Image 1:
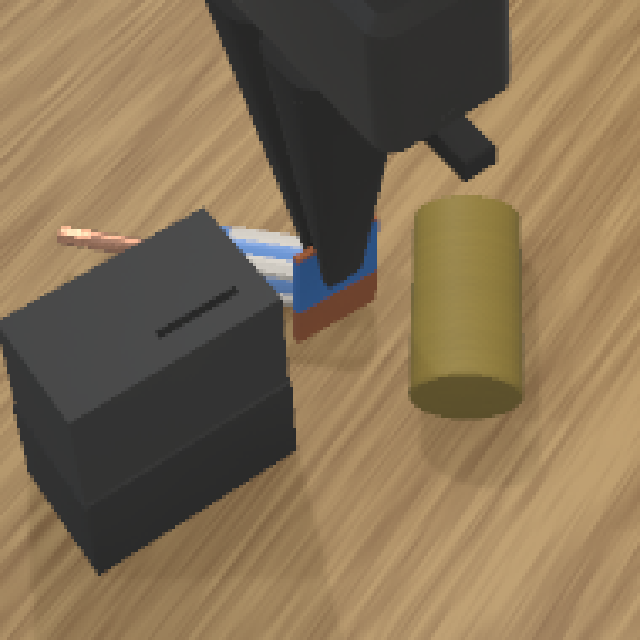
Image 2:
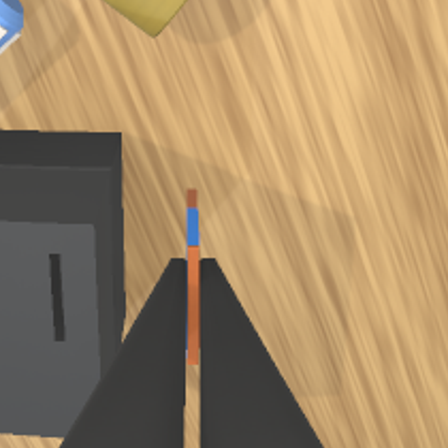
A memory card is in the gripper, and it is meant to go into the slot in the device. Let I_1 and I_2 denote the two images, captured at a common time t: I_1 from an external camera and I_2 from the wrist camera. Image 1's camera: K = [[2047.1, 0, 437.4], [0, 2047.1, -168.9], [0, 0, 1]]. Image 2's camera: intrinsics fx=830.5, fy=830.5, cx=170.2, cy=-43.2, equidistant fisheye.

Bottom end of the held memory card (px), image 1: (335, 318)
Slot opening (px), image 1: (197, 312)
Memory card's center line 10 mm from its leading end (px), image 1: (335, 293)
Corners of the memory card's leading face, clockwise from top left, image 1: (293, 338), (371, 294), (376, 299), (298, 344)
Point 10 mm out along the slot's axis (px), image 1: (194, 288)
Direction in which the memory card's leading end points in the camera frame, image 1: [-0.04, 0.78, 0.62]
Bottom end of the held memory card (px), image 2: (191, 240)
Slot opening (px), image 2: (57, 298)
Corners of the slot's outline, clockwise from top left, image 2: (49, 253), (60, 253), (65, 341), (54, 340)
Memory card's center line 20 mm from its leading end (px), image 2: (192, 280)
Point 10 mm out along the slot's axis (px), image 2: (50, 319)
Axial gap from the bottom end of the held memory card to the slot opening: 12.8 mm
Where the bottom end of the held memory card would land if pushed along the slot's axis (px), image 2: (191, 217)
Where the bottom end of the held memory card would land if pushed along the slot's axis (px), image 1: (337, 349)
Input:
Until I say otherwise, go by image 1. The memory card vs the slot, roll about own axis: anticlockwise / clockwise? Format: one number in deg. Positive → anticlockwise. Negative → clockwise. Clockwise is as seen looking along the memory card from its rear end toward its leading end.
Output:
0
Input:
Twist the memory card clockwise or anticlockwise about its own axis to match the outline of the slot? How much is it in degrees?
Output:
0°
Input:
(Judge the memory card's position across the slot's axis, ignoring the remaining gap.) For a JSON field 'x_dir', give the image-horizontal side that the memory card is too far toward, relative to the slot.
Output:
right
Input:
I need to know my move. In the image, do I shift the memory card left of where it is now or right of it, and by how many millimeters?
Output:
Left of it, 35.0 mm
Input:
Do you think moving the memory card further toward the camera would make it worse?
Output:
Yes
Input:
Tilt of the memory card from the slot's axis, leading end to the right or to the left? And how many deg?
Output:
Left, 3°
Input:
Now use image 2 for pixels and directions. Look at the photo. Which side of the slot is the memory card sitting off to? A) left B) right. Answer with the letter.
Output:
B
